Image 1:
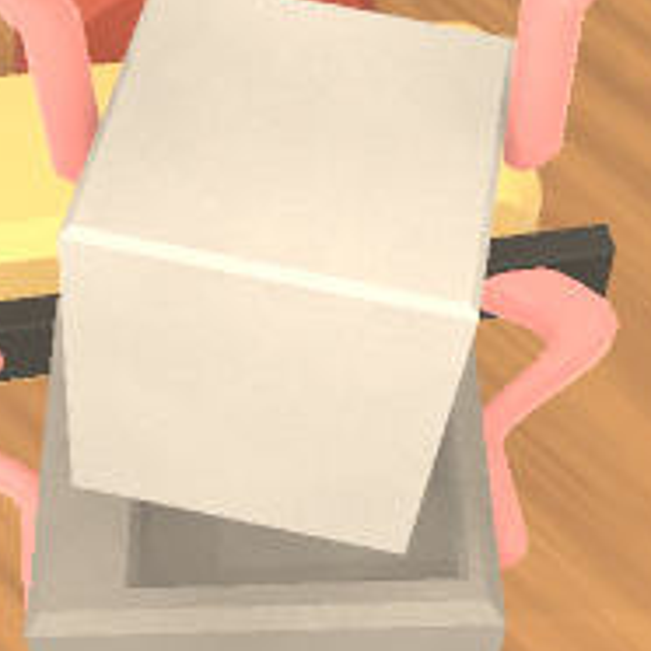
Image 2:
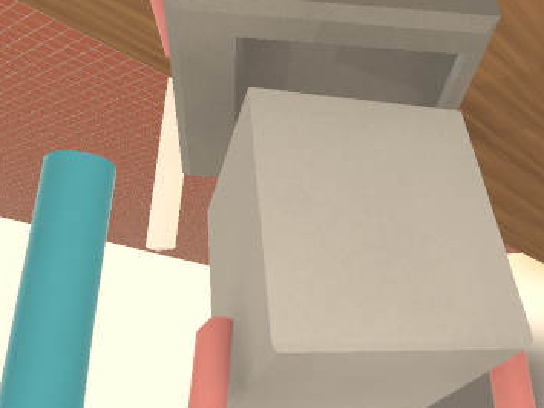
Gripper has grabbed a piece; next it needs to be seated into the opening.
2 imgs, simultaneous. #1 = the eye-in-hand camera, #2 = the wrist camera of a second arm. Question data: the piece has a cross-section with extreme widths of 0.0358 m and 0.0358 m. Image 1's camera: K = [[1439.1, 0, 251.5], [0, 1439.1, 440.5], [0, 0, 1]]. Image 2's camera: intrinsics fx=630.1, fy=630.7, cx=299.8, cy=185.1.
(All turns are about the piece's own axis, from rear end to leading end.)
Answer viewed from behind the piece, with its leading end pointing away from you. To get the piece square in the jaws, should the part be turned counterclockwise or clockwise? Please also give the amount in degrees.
Counterclockwise, 11.5 degrees
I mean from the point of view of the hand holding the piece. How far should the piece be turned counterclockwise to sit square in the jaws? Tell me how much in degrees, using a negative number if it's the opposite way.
11.5
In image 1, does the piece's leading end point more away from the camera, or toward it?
Away
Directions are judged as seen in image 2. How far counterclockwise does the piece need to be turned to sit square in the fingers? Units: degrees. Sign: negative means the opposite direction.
11.5
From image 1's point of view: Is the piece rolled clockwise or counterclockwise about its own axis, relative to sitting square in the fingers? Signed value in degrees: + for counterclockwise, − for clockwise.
-11.5
